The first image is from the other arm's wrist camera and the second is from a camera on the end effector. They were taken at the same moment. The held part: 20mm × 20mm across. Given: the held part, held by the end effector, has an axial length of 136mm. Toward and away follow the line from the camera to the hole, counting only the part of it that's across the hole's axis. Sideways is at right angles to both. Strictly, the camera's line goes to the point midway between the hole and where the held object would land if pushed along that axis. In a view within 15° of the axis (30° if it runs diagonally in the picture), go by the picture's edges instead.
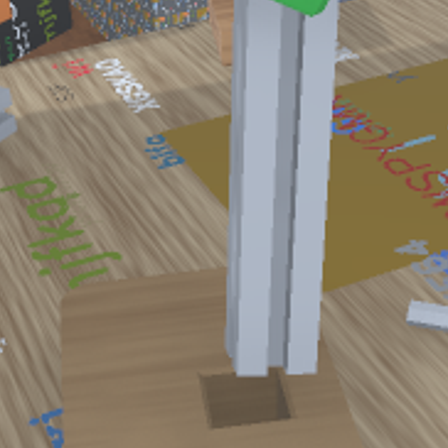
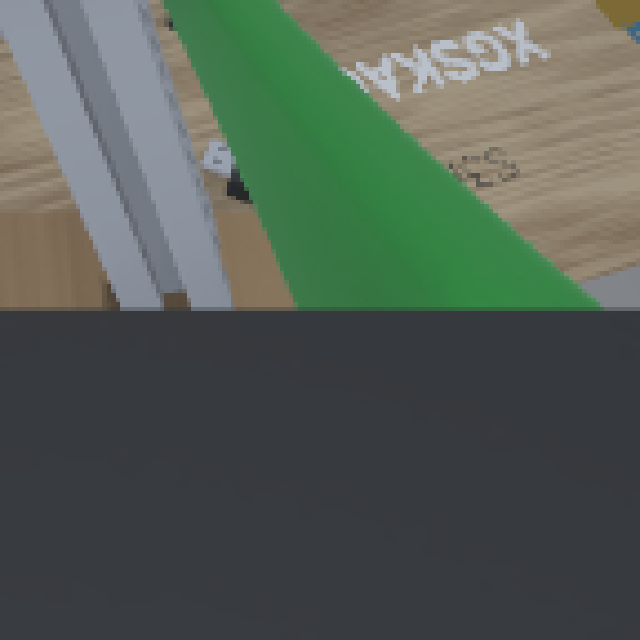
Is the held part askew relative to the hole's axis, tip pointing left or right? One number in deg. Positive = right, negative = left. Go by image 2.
+20
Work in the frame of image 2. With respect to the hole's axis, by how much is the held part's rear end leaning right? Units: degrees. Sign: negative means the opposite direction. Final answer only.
-20
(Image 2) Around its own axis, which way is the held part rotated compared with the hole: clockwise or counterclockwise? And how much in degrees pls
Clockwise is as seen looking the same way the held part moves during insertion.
0°
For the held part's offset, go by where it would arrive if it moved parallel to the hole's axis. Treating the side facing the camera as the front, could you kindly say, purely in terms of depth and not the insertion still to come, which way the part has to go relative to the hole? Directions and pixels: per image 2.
Toward the front
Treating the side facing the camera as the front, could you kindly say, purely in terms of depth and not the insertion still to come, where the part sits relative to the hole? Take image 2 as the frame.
Behind it
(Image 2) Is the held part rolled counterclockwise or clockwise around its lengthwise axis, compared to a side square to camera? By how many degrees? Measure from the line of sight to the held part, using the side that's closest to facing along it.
Clockwise, 10°
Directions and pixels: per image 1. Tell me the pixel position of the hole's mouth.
(245, 393)
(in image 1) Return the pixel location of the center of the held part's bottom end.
(269, 359)
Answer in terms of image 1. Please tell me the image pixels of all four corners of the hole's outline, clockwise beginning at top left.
(202, 372), (276, 363), (291, 415), (212, 425)
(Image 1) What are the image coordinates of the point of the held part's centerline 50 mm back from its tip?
(277, 168)
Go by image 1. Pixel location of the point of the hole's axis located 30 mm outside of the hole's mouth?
(243, 305)
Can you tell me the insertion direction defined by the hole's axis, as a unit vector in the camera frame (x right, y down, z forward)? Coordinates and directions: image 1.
[0.06, 0.76, 0.65]
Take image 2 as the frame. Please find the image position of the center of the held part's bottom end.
(173, 271)
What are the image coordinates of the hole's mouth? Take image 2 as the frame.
(163, 328)
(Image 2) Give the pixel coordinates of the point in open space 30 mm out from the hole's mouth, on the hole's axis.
(188, 258)
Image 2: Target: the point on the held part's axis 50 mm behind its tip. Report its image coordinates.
(116, 117)
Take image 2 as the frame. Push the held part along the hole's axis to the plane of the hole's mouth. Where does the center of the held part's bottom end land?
(164, 298)
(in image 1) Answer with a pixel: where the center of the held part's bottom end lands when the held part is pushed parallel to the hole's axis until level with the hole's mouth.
(269, 392)
